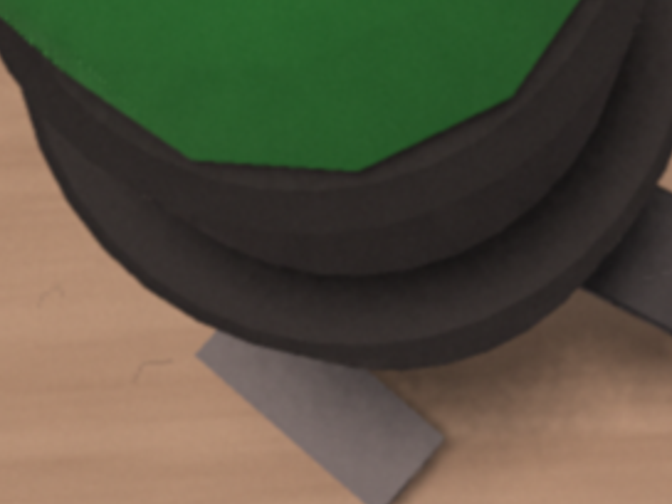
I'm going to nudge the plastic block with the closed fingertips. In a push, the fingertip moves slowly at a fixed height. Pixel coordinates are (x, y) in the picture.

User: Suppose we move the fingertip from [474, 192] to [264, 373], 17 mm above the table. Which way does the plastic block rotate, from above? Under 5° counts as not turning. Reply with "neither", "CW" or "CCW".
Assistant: CCW
